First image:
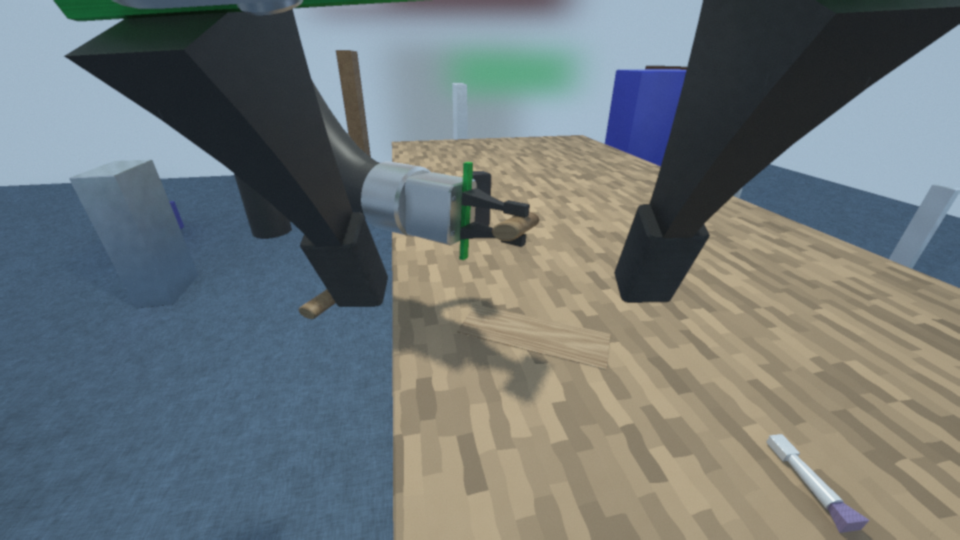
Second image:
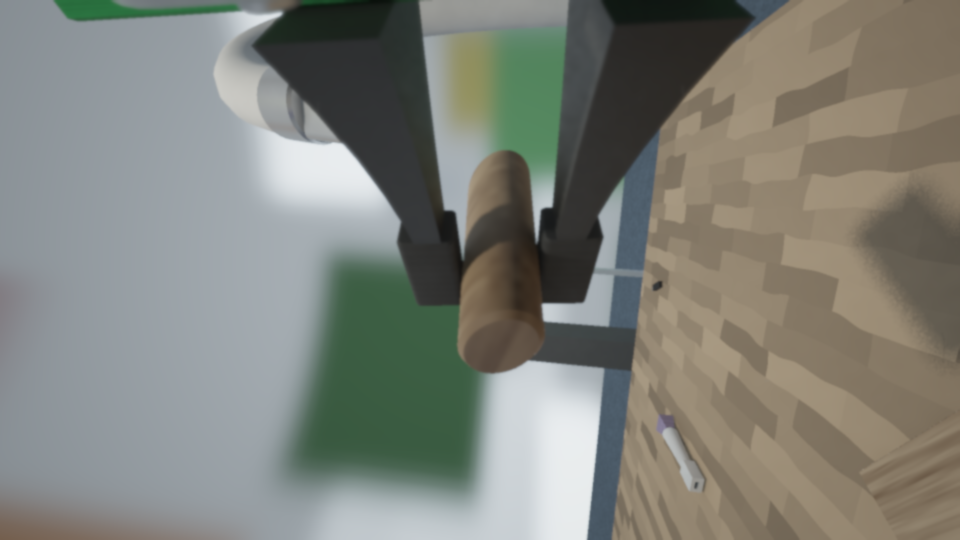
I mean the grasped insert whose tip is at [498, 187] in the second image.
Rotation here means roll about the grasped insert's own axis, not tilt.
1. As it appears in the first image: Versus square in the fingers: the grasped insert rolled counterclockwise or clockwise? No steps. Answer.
counterclockwise

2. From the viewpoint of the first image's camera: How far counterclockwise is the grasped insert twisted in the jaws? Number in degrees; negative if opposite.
13

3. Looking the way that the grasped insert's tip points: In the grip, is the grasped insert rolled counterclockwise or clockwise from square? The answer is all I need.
clockwise

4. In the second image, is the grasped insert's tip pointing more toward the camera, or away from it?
away
